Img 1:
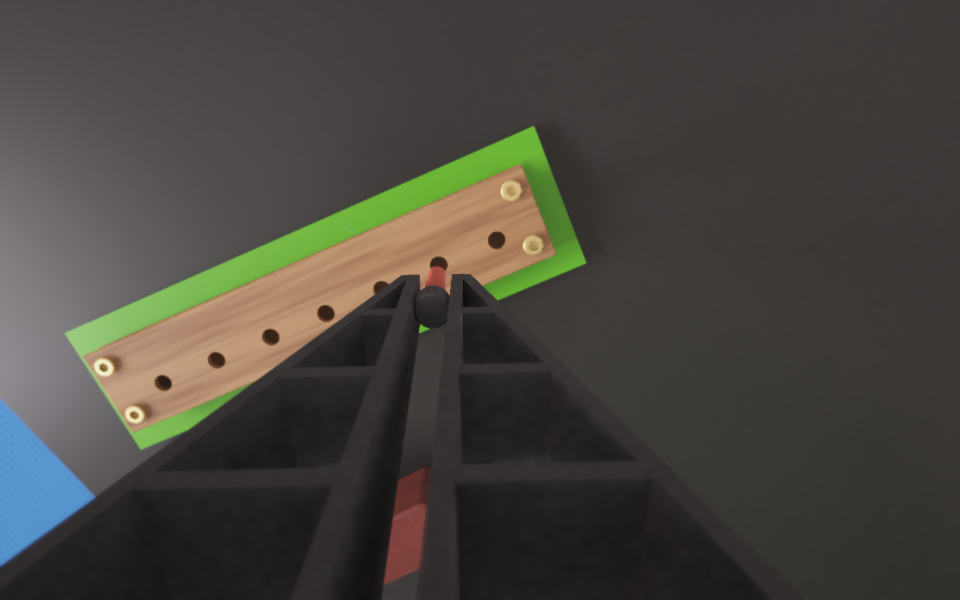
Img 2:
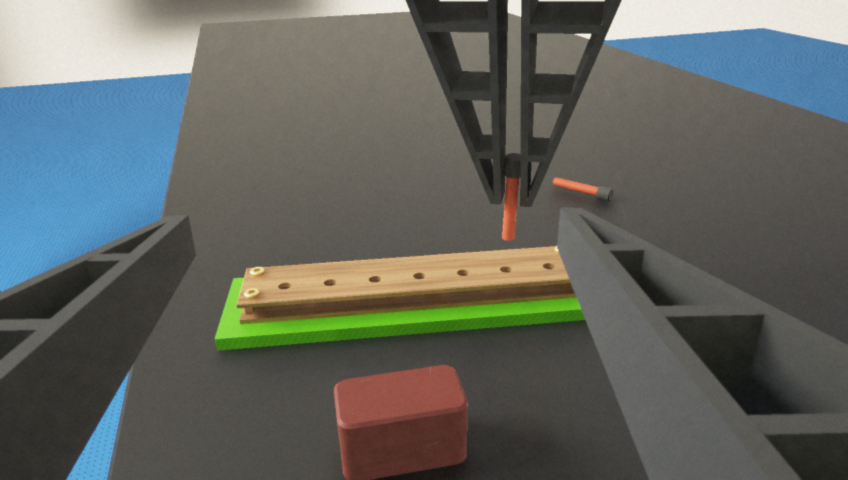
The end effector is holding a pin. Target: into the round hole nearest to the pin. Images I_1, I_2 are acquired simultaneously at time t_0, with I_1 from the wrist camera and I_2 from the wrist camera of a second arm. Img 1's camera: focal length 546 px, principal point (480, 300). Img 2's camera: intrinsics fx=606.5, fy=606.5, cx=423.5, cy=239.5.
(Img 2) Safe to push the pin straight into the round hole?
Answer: Yes. It's lined up and straight, so slide it straight in.
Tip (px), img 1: (436, 275)
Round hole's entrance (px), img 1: (438, 265)
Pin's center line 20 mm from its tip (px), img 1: (434, 293)
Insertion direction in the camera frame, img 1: [-0.03, -0.25, 0.97]
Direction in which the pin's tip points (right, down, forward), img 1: [-0.05, -0.25, 0.97]
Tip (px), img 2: (508, 237)
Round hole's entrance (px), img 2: (506, 269)
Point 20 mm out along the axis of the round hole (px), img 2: (508, 227)
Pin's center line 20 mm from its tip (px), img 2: (511, 193)
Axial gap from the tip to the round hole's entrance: 15 mm
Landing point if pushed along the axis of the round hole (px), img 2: (506, 269)
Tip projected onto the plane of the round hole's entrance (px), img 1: (439, 264)
